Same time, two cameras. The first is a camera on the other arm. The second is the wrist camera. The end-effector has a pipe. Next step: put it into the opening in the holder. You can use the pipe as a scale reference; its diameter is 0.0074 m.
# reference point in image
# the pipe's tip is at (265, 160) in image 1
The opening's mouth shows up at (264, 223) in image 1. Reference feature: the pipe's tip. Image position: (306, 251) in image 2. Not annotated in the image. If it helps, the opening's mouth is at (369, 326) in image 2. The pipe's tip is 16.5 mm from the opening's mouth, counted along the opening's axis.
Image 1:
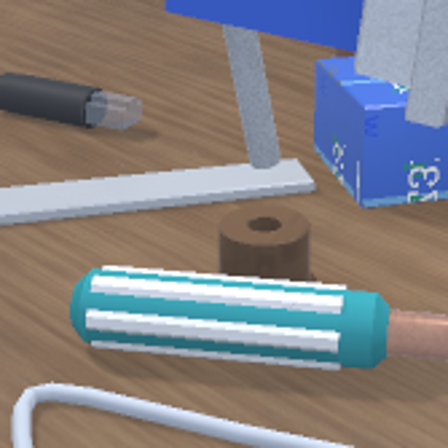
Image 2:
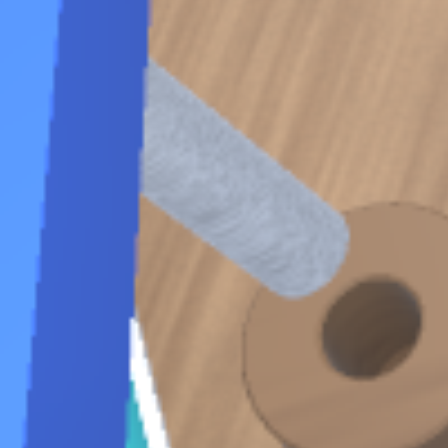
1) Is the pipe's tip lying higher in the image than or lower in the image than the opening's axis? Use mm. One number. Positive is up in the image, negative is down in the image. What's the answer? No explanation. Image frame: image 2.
-0.2
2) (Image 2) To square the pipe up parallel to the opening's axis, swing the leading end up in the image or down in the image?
Up
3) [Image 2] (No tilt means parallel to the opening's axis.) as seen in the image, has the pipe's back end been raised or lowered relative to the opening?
it's been raised.
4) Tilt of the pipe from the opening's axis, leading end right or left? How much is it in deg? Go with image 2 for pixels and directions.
13.3° right
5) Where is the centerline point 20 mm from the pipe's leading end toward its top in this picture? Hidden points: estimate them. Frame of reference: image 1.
(251, 87)
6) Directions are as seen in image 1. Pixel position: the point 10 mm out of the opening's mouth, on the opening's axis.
(264, 185)
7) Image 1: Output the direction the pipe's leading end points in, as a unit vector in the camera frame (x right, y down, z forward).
[0.14, 0.85, 0.51]
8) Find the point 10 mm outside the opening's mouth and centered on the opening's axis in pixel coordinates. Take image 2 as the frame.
(332, 280)
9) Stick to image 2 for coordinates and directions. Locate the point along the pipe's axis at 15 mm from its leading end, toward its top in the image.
(195, 165)
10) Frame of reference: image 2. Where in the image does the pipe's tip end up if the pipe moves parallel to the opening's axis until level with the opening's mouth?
(369, 329)
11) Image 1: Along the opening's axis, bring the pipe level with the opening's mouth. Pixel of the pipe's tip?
(265, 223)
